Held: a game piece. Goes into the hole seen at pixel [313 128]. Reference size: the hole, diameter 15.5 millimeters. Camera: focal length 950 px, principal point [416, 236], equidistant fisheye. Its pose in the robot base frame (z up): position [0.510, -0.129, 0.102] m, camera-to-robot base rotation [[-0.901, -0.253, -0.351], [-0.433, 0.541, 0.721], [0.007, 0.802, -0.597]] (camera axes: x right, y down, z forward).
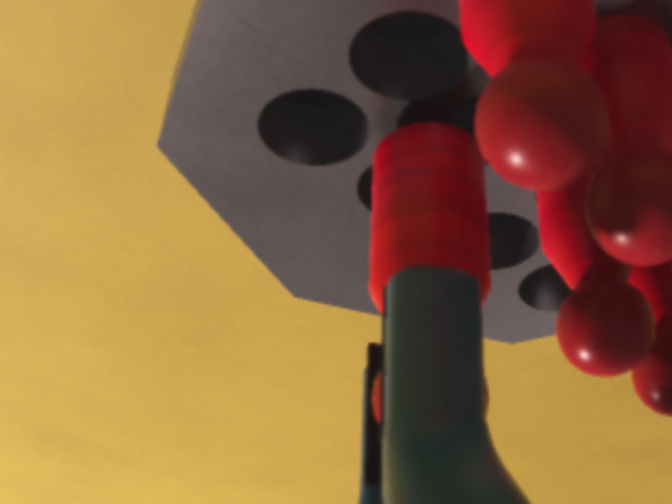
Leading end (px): [428, 156]
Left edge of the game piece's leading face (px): [377, 154]
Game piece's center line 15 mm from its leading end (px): [429, 248]
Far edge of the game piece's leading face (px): [425, 187]
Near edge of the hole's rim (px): [312, 88]
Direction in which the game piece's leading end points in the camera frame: [0.00, -0.83, 0.56]
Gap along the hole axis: 3 mm
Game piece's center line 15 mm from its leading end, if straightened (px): [430, 245]
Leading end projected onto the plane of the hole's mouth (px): [428, 139]
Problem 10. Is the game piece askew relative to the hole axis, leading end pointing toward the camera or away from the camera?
Toward
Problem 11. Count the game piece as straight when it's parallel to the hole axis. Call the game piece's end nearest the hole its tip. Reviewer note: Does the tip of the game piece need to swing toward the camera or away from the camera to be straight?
The tip needs to swing 2° away from the camera.
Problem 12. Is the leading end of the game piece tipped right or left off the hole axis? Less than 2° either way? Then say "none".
none
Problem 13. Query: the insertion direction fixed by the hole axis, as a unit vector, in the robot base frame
[0.00, 0.00, -1.00]
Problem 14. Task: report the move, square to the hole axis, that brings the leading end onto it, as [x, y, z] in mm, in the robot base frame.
[15.2, 4.8, 0.0]
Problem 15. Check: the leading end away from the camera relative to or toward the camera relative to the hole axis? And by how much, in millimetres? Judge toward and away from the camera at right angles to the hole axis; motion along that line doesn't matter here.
Away, 1 mm
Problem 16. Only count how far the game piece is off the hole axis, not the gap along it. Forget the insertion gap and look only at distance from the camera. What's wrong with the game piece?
Too far from the camera.
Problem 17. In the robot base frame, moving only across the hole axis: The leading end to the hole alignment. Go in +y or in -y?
+y
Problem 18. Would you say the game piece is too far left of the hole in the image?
No
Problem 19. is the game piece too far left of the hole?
no
